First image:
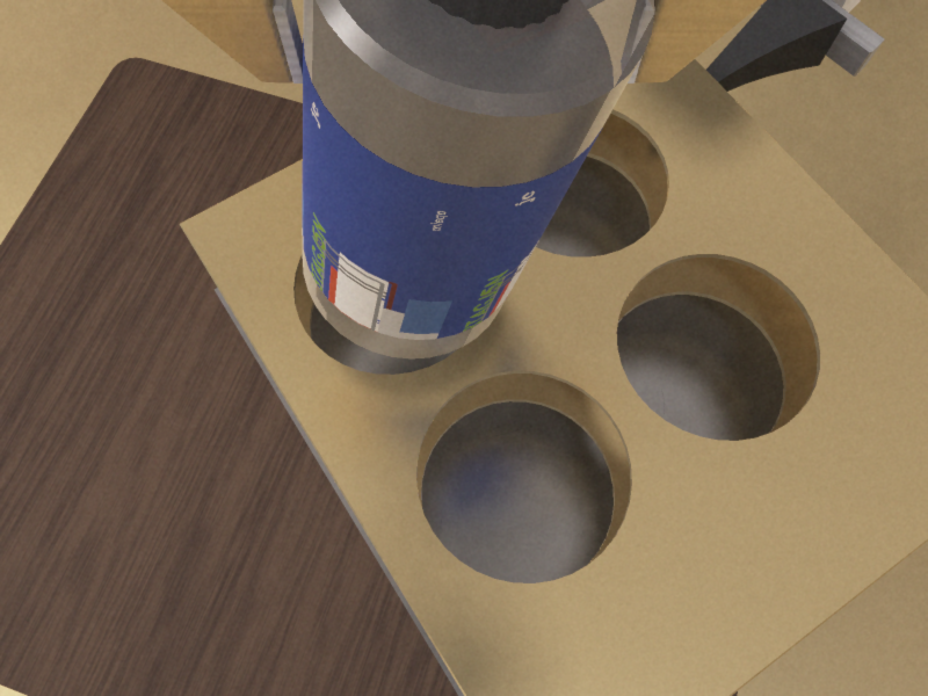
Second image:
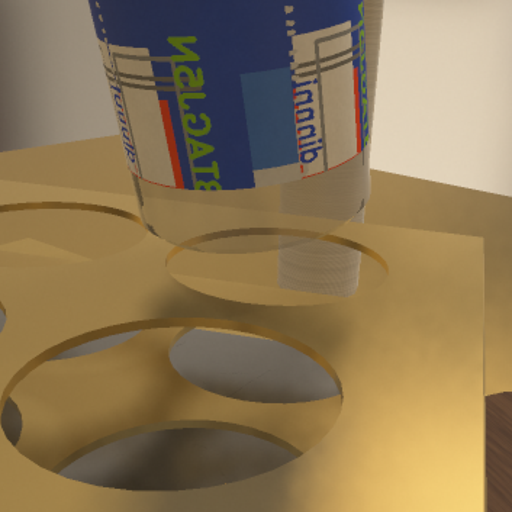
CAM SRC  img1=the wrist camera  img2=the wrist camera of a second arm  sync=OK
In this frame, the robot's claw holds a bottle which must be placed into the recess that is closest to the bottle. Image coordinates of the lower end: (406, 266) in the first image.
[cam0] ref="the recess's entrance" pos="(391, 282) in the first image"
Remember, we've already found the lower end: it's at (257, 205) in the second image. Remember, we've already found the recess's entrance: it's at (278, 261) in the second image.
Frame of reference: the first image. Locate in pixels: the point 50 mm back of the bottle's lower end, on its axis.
(440, 141)
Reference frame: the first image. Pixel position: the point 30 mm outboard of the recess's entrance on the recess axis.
(380, 222)
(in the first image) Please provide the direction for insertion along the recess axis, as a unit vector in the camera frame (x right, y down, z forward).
[0.00, 0.38, 0.93]
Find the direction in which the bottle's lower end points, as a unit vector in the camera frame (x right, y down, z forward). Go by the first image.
[-0.19, 0.37, 0.91]
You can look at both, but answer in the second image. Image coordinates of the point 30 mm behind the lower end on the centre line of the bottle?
(237, 62)
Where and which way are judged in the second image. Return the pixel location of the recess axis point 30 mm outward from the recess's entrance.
(283, 127)
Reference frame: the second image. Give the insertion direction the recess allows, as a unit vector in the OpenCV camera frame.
[-0.06, 0.90, 0.44]
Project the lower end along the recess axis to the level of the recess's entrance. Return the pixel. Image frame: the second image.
(256, 262)
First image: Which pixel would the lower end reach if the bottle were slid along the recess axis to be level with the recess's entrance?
(410, 290)
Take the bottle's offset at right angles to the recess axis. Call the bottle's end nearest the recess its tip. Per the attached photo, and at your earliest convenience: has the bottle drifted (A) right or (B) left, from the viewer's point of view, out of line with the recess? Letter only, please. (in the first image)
A
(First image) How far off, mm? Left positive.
-4 mm
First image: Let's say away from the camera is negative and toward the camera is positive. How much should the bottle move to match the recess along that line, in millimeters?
-3 mm
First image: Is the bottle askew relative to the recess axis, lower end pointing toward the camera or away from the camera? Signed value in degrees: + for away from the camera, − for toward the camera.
+2
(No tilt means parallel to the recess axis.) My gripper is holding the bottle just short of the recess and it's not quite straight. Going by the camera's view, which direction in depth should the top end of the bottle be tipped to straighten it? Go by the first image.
Away from the camera
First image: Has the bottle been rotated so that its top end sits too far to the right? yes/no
yes
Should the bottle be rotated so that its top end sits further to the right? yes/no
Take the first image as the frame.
no
